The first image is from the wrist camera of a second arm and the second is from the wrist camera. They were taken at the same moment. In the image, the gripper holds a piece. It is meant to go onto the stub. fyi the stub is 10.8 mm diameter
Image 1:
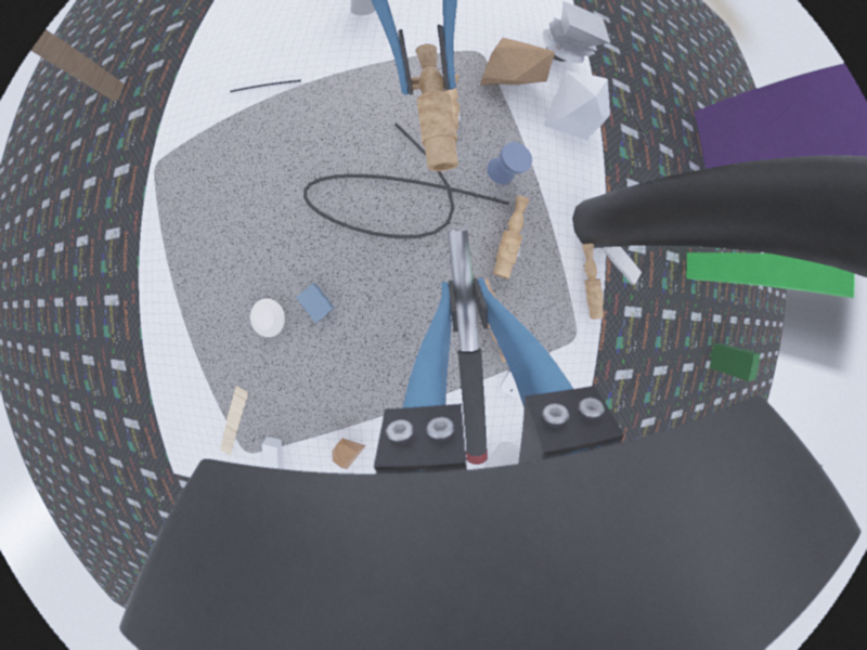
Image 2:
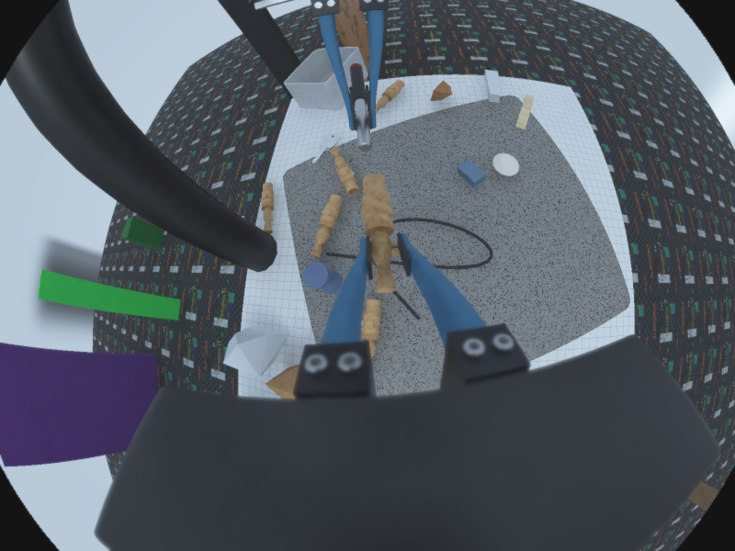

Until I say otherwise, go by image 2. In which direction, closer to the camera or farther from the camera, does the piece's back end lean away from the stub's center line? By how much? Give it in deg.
1° farther
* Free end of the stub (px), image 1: (457, 229)
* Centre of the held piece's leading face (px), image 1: (443, 166)
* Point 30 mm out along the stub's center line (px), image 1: (450, 174)
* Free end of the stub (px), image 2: (365, 148)
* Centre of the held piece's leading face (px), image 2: (373, 179)
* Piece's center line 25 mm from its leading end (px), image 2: (377, 209)
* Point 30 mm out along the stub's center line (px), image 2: (368, 176)
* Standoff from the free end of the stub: 34.1 mm
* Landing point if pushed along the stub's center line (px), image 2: (369, 146)
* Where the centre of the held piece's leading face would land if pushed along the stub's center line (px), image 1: (450, 230)
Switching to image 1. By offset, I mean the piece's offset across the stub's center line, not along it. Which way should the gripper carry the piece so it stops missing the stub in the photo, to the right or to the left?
It should carry it to the right.
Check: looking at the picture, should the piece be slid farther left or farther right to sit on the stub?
Farther right
